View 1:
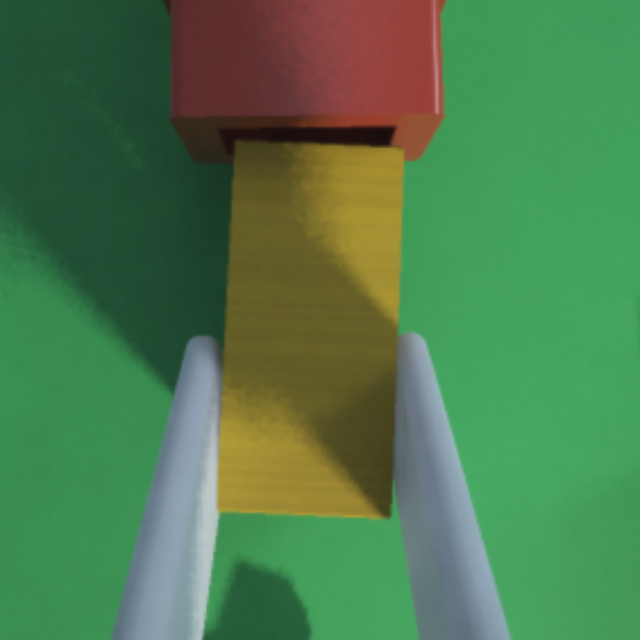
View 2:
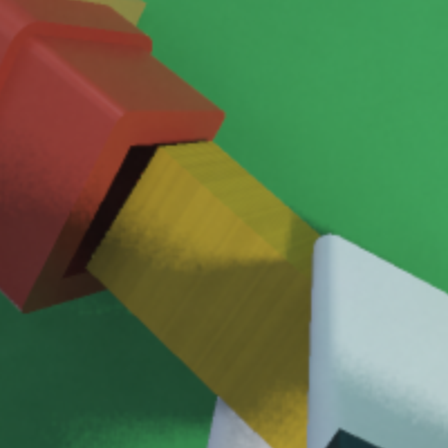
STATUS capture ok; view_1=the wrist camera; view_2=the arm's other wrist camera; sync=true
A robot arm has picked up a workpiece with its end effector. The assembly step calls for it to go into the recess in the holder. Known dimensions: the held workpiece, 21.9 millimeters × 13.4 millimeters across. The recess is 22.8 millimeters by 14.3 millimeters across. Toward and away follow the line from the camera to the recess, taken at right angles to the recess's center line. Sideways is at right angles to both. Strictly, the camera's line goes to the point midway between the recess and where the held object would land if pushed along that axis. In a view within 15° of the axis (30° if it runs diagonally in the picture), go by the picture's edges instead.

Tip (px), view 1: (319, 152)
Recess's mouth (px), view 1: (307, 141)
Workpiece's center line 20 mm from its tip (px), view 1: (312, 298)
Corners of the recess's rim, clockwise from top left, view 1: (216, 128), (397, 125), (386, 152), (227, 154)
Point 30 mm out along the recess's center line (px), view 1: (310, 365)
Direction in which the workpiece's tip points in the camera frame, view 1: [0.04, -0.99, 0.09]
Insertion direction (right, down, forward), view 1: [-0.01, -0.99, 0.13]
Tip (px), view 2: (149, 201)
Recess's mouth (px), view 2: (128, 208)
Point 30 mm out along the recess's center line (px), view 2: (282, 341)
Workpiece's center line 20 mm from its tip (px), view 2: (247, 292)
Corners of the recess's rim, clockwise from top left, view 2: (130, 145), (192, 141), (126, 261), (61, 278)
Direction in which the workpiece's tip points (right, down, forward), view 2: [-0.74, -0.63, 0.23]
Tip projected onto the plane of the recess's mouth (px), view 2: (144, 197)
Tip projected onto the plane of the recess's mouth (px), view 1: (318, 145)
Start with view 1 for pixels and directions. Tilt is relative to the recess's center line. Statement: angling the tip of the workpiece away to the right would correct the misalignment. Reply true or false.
false
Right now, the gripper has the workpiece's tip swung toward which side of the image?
Right
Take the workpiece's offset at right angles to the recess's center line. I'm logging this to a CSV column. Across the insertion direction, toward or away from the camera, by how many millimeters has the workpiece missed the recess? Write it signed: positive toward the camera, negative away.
-3
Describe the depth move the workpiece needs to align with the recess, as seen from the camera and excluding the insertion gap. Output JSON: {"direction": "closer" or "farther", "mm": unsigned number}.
{"direction": "closer", "mm": 3}
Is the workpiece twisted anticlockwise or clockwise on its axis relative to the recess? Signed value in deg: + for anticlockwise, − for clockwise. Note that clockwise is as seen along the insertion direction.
0
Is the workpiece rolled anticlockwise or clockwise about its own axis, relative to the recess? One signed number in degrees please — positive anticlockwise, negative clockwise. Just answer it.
0
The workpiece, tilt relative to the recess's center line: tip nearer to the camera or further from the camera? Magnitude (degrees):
2° nearer
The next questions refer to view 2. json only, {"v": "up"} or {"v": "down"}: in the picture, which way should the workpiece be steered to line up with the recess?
{"v": "down"}
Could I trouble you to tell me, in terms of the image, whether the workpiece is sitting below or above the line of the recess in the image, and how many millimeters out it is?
Above, 3 mm
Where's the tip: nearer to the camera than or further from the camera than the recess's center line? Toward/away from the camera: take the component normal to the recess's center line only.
Further
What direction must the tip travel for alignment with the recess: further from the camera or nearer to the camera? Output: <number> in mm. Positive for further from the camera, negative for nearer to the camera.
-1
